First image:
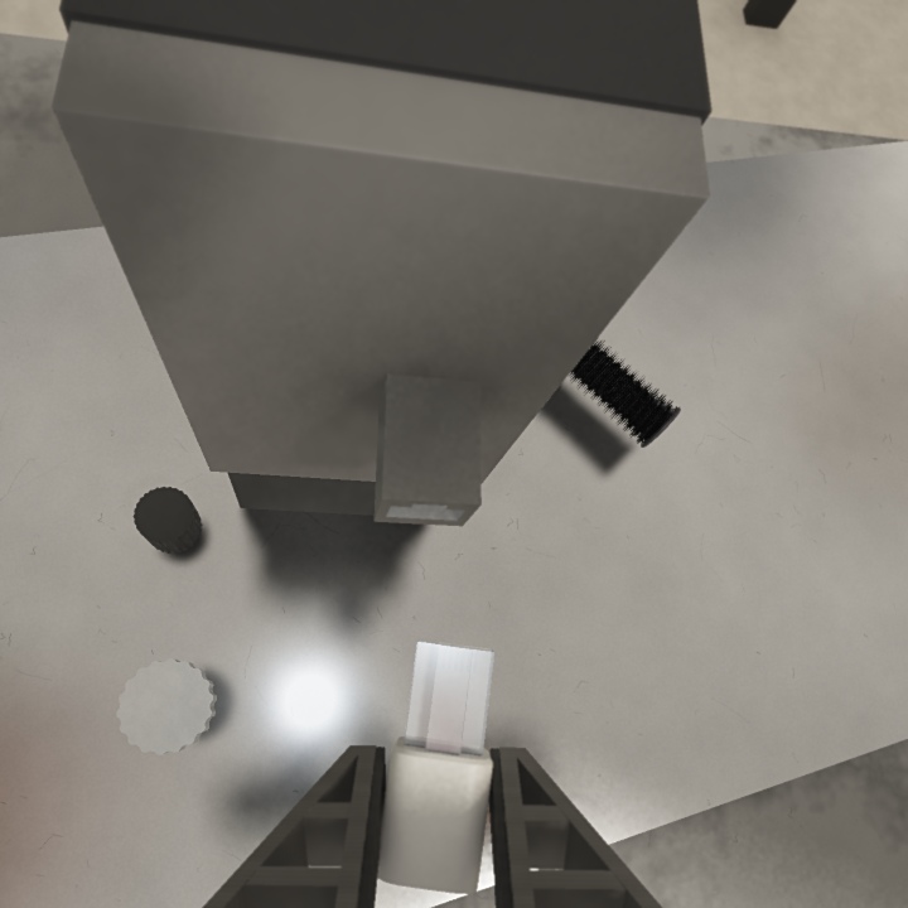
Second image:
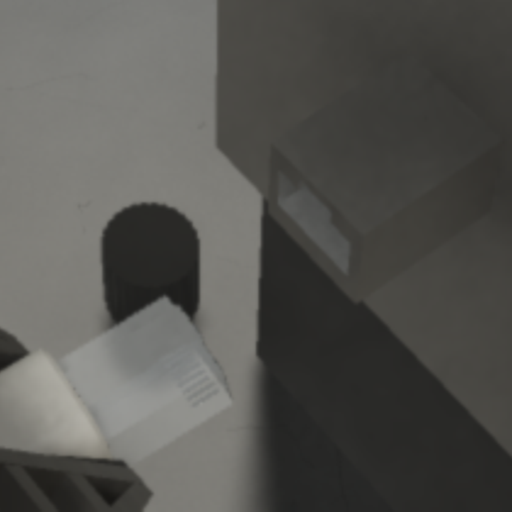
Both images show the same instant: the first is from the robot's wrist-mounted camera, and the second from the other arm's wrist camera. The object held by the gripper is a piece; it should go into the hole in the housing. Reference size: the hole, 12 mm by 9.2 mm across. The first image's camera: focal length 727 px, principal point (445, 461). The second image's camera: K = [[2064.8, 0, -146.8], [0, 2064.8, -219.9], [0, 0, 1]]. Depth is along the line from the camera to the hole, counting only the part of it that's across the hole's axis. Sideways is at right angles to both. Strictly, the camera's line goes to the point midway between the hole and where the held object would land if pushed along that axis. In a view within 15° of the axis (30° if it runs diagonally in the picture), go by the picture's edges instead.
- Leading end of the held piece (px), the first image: (455, 644)
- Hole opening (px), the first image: (425, 513)
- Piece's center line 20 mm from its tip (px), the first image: (438, 782)
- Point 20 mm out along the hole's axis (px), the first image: (422, 639)
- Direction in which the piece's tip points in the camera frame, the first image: [0.13, -0.97, 0.22]
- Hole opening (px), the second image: (313, 223)
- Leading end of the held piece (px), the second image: (200, 348)
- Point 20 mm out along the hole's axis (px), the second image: (175, 315)
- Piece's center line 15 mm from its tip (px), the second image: (84, 418)
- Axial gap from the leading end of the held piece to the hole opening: 21 mm
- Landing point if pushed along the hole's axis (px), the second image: (344, 250)
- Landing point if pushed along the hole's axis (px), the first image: (456, 514)
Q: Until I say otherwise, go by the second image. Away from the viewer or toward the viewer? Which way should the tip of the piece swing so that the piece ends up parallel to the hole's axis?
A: Away
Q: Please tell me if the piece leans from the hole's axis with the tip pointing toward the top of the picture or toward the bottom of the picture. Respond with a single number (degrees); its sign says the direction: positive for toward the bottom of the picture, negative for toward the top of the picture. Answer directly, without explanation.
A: 3
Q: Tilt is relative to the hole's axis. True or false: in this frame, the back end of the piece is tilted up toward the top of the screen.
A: True
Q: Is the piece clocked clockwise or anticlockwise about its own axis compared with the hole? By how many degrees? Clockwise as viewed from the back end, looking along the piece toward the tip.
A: 9° anticlockwise
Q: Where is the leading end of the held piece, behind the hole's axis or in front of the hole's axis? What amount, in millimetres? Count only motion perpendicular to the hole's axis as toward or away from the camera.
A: 3 mm in front
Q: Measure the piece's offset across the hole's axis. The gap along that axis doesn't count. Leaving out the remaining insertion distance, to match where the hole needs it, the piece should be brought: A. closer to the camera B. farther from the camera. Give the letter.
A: B
